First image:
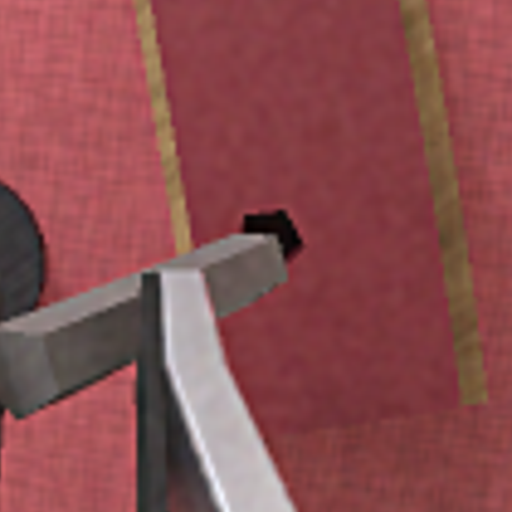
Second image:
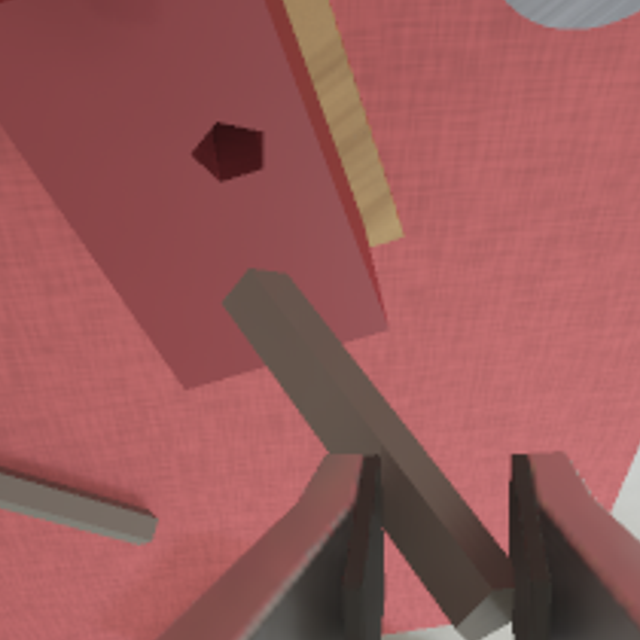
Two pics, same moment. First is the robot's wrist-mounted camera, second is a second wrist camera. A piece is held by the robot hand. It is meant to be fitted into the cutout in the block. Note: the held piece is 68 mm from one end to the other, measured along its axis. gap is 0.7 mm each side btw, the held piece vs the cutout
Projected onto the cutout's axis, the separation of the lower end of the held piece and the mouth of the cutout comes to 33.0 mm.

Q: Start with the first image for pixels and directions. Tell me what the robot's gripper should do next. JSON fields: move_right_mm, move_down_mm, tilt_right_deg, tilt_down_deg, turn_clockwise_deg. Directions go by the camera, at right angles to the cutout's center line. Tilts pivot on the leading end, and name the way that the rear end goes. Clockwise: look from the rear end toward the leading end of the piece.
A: {"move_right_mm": 0.2, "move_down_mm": -0.2, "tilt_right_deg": 20, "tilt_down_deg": -4, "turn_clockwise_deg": -10}
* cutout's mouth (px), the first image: [269, 241]
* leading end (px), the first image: [256, 264]
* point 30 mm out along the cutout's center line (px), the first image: [258, 260]
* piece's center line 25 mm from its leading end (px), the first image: [186, 296]
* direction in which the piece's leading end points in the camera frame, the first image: [0.54, -0.10, 0.84]
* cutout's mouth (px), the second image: [231, 152]
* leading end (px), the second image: [256, 296]
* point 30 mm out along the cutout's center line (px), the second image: [253, 283]
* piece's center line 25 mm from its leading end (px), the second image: [332, 398]
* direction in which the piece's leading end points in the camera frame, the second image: [-0.52, -0.69, 0.50]
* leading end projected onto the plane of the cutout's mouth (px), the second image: [231, 151]
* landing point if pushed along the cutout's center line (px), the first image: [268, 242]
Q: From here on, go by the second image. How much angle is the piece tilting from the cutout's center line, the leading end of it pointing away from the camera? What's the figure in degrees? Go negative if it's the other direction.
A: 5.7
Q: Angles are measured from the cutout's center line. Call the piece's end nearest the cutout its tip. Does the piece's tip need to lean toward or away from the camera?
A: It needs to lean toward the camera.
